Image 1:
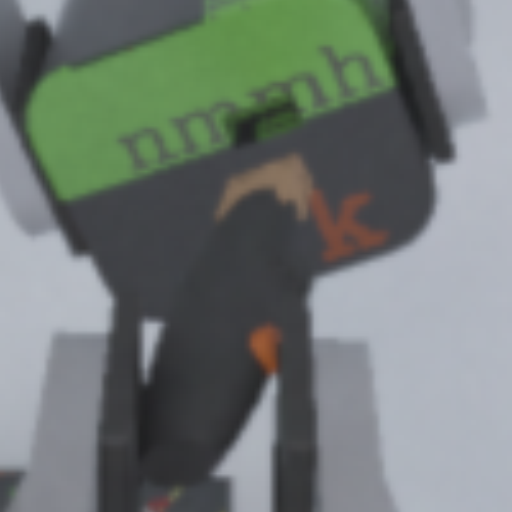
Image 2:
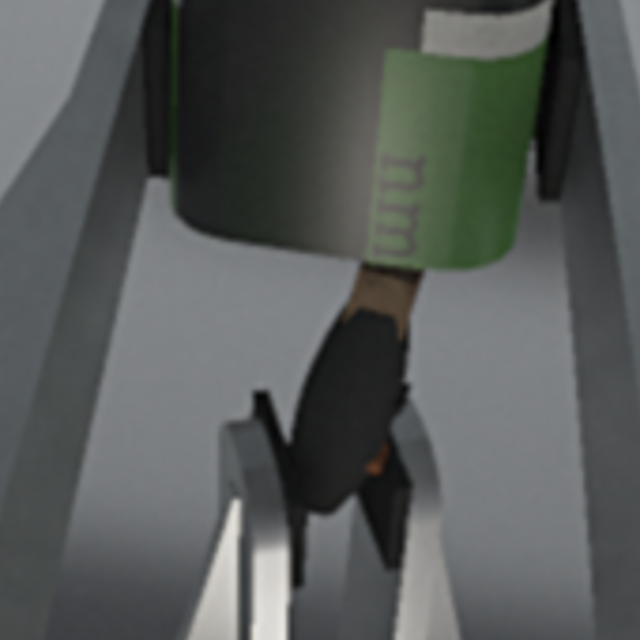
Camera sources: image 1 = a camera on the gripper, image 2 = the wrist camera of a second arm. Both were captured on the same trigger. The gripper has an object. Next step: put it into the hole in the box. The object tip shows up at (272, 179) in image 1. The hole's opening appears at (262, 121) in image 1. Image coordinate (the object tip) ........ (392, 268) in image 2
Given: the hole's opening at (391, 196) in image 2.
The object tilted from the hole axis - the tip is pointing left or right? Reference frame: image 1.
Right
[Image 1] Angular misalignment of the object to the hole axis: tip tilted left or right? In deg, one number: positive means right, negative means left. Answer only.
8
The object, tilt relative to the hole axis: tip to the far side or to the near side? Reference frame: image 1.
Near side
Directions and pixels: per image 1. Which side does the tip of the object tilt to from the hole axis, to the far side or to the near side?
Near side
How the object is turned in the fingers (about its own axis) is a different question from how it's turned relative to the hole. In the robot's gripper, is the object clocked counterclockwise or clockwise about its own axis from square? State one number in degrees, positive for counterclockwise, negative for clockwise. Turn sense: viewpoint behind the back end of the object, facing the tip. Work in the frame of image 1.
30
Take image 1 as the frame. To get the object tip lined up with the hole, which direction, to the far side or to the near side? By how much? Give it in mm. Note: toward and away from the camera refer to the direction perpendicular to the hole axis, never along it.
Near side, 0.8 mm
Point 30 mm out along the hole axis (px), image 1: (252, 278)
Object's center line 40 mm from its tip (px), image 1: (183, 452)
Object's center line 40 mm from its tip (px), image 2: (316, 495)
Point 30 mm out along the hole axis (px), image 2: (370, 398)
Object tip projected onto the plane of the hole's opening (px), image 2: (400, 191)
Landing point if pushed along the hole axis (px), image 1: (274, 128)
